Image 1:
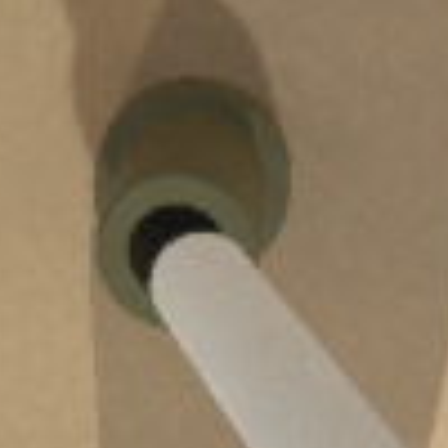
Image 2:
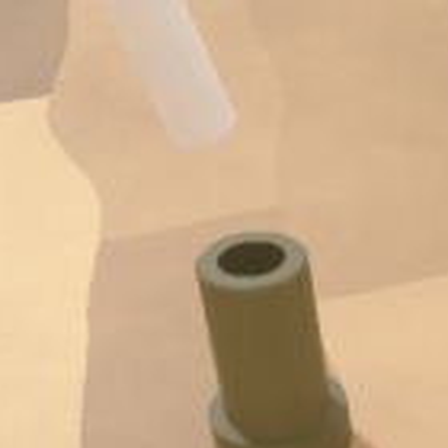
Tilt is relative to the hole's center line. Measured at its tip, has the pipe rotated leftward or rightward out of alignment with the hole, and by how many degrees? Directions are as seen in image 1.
Leftward, 13°

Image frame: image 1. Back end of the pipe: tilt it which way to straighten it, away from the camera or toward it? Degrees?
Away from the camera, 4°

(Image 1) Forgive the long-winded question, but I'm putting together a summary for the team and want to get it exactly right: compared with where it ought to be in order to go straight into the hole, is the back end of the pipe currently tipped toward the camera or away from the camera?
Toward

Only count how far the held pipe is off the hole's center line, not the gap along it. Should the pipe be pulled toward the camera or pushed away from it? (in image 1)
pushed

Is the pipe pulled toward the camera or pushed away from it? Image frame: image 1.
pulled

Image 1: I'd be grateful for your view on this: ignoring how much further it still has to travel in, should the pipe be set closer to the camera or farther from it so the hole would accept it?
farther

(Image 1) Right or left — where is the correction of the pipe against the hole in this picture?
Left
